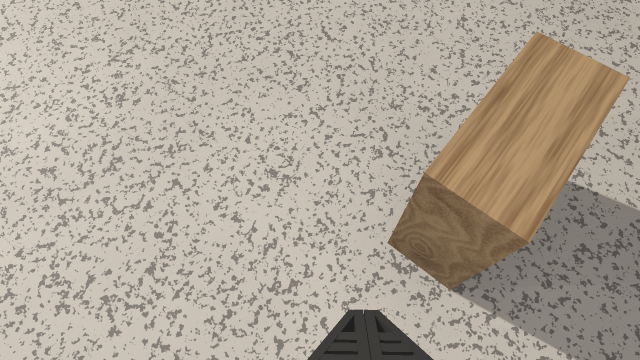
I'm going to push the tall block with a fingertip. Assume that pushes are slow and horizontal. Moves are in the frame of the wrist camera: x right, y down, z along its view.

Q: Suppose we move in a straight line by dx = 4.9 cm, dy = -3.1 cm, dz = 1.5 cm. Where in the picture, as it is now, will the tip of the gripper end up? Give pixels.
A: (524, 196)

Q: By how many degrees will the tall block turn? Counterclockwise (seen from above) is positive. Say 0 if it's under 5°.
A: 17

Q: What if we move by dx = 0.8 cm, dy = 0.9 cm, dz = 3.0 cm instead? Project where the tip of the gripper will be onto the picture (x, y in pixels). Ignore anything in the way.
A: (376, 314)

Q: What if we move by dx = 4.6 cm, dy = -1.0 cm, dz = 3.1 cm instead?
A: (489, 257)
